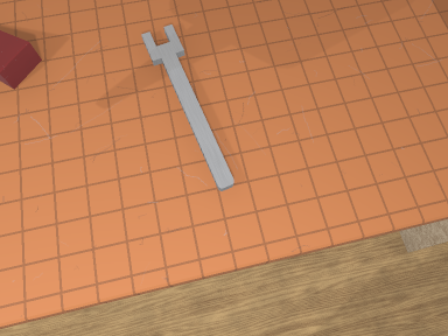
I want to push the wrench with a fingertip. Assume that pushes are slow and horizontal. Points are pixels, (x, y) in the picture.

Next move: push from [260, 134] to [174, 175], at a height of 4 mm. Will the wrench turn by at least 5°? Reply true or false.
true
